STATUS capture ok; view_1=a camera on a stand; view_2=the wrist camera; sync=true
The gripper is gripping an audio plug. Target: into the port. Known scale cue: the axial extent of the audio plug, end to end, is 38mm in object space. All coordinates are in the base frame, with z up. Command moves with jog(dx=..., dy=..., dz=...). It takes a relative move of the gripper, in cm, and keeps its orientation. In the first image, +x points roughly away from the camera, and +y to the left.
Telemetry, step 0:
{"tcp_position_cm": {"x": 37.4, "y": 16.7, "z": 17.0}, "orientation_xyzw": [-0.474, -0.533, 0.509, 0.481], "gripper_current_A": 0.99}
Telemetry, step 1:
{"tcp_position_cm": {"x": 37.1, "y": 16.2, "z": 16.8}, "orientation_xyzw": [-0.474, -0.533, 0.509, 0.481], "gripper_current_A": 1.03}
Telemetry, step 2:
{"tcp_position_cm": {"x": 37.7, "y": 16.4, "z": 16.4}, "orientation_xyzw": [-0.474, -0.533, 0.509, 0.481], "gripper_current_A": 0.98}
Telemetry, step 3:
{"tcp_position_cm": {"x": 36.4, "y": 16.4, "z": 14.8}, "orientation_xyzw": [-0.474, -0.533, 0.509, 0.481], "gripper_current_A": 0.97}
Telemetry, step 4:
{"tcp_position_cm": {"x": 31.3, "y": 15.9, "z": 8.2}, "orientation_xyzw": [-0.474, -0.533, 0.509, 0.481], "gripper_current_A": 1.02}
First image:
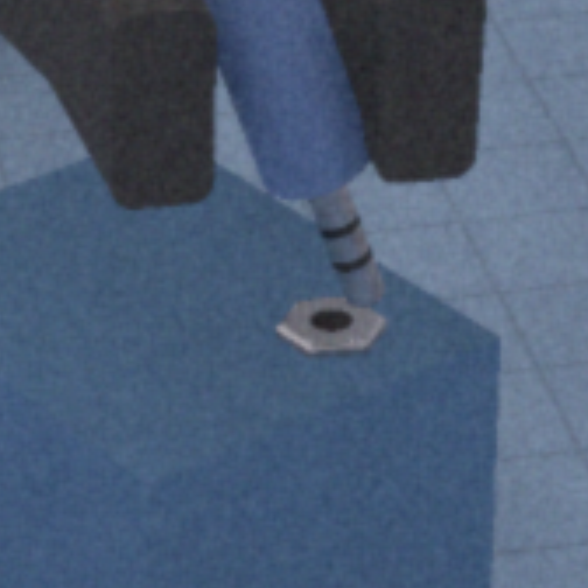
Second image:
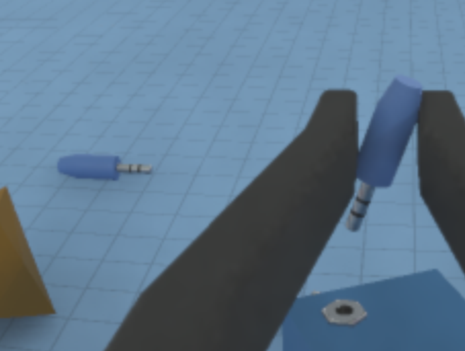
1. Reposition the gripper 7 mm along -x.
jog(dx=-0.7, dy=0.0, dz=0.0)
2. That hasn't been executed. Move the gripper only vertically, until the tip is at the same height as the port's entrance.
jog(dx=0.0, dy=0.0, dz=-1.1)
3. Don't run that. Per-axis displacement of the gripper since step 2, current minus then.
{"x": -6.4, "y": -0.5, "z": -8.2}
